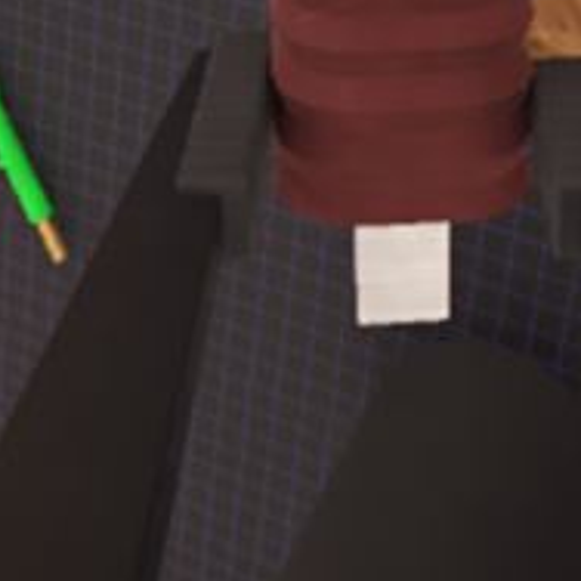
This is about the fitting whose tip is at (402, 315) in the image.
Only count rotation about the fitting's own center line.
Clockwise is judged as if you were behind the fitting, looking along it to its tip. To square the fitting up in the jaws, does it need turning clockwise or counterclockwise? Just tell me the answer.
clockwise
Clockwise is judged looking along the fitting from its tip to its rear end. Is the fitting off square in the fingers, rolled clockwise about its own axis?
yes
